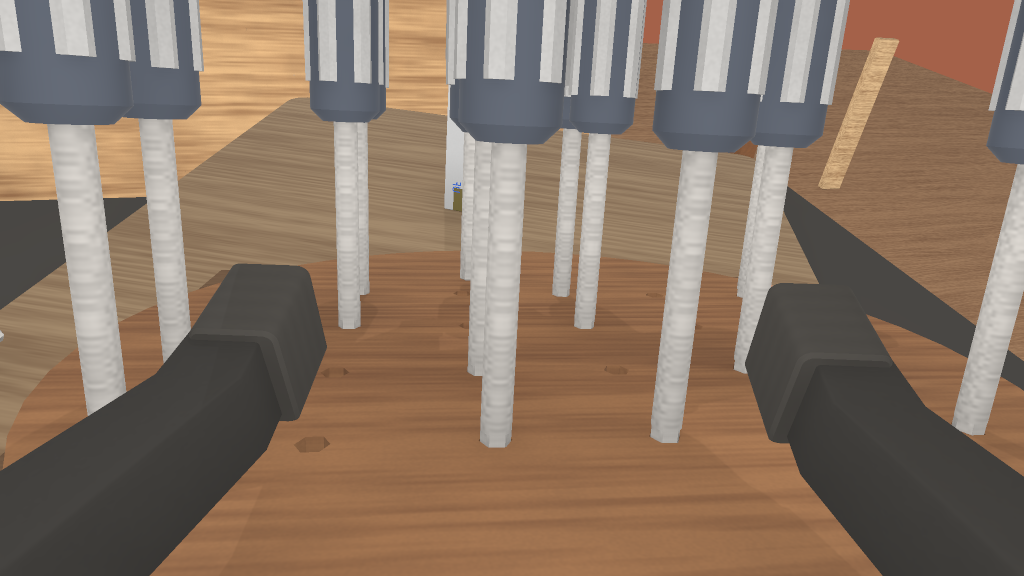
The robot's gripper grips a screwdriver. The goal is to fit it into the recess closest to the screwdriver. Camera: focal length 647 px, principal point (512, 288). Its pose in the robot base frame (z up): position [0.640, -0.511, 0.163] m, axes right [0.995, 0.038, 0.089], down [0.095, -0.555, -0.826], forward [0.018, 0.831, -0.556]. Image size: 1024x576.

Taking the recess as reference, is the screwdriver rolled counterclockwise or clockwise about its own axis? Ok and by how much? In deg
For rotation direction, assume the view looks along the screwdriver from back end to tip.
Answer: Unclear from this view: probably between 22 degrees clockwise and 6 degrees counterclockwise. A closer look or another angle would help.

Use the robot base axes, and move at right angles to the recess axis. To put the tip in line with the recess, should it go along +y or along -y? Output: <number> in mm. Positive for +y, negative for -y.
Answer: -10

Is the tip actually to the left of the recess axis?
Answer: No

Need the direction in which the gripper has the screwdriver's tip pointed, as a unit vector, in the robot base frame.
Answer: [0.05, -0.31, -0.95]

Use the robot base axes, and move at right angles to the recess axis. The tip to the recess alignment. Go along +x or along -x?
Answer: -x

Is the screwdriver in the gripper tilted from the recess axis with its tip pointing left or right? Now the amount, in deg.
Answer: 0 degrees

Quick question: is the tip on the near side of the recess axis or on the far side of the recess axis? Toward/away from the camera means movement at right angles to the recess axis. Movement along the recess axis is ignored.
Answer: Far side

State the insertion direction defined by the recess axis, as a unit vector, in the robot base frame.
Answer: [0.05, -0.31, -0.95]
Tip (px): (468, 278)
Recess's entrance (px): (462, 293)
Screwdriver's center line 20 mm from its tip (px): (470, 224)
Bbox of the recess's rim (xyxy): [453, 291, 471, 295]
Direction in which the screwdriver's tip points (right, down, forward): [-0.05, 0.96, 0.27]
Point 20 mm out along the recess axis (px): (464, 237)
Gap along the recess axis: 3 mm
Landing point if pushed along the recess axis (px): (468, 285)
